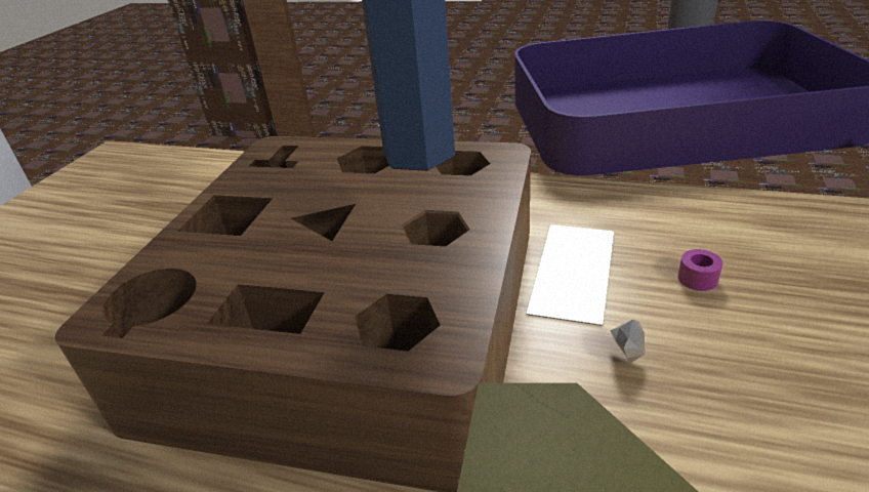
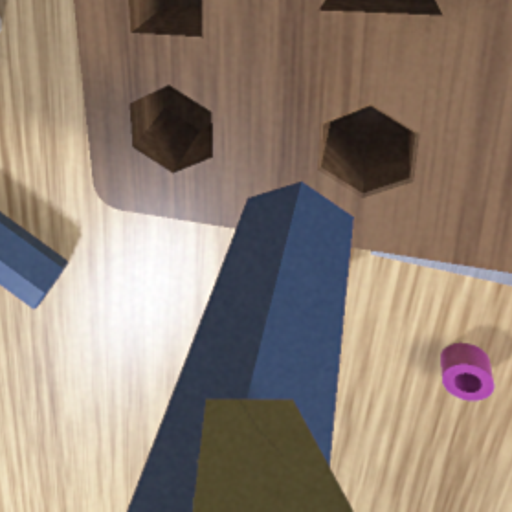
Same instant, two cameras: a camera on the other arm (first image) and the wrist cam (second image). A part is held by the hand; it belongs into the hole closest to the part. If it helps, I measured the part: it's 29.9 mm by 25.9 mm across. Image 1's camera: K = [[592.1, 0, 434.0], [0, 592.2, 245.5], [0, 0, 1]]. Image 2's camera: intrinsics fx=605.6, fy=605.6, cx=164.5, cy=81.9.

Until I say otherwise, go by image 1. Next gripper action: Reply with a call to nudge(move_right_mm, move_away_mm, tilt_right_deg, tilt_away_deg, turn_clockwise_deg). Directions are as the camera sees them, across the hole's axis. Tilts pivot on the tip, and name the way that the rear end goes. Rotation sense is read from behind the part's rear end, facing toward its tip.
nudge(3.7, 14.5, 0, 0, -2)
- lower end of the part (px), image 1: (418, 155)
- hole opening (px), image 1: (434, 227)
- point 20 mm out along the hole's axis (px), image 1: (431, 189)
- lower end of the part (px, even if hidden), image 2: (297, 229)
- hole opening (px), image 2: (366, 152)
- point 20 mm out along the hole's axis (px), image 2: (363, 185)
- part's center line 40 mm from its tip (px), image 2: (270, 348)
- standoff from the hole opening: 0.044 m
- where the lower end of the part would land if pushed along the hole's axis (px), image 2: (316, 148)
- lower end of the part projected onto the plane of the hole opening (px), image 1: (428, 246)
